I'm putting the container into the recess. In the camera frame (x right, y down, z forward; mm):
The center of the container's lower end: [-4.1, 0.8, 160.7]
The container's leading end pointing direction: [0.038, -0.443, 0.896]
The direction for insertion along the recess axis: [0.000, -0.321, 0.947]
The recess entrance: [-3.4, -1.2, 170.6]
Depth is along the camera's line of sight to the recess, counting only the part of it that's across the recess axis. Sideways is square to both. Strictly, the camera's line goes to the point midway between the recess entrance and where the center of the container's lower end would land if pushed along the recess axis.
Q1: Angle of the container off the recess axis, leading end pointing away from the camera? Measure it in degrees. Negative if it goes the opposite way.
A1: -7.8
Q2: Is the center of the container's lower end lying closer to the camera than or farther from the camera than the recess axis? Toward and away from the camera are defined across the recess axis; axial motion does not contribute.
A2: Closer
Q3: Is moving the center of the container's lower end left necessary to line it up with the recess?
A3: No
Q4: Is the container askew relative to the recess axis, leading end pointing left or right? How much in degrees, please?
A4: Right, 1.6°
